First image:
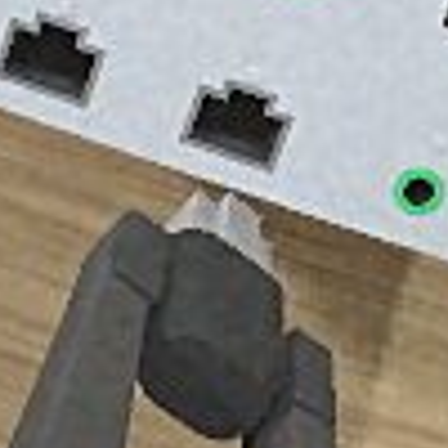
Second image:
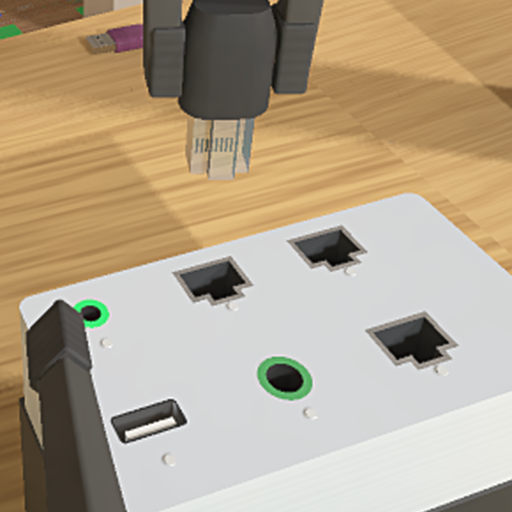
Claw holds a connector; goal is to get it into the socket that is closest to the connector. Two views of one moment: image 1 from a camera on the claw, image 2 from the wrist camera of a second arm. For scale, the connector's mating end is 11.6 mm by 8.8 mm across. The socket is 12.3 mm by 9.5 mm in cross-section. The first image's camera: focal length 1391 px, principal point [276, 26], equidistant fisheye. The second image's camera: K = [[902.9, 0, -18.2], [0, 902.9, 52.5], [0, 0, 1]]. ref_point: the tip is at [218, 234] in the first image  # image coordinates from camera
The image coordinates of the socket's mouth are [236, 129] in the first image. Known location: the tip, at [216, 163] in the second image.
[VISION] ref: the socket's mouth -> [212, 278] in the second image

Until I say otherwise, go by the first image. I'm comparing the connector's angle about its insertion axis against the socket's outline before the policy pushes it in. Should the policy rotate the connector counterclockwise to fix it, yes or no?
Yes.

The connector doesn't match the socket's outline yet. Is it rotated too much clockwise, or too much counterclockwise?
It's rotated too much clockwise.

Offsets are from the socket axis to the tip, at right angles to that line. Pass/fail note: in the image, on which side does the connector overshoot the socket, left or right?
Left

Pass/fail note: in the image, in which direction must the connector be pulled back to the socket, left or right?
Right

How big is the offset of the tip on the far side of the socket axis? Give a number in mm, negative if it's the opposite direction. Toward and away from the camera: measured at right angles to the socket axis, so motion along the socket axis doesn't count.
3

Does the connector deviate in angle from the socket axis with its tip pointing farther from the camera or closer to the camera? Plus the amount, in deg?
0 deg

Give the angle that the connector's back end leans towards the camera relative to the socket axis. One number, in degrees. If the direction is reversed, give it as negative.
0

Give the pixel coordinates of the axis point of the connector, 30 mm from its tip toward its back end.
[207, 353]

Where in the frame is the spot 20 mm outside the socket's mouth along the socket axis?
[232, 183]

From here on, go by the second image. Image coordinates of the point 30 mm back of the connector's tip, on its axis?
[228, 37]

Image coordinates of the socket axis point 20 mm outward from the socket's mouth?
[219, 209]

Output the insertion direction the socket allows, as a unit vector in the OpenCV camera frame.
[0.06, 0.85, 0.52]

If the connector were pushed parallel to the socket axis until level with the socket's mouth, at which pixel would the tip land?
[206, 268]

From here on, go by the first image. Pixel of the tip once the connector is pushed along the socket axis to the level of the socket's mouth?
[225, 148]

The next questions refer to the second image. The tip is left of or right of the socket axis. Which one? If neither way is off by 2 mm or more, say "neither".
neither

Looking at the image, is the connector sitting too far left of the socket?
Yes
